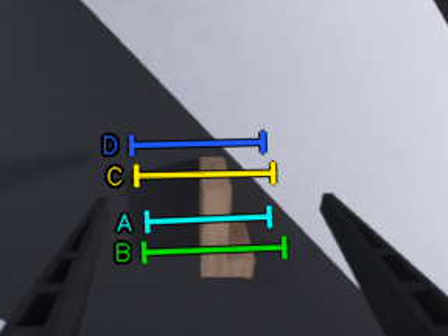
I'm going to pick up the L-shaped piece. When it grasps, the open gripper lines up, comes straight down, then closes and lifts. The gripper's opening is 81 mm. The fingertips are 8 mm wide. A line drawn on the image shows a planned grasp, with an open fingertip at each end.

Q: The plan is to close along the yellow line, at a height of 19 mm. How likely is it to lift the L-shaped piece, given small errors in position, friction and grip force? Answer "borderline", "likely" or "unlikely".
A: likely
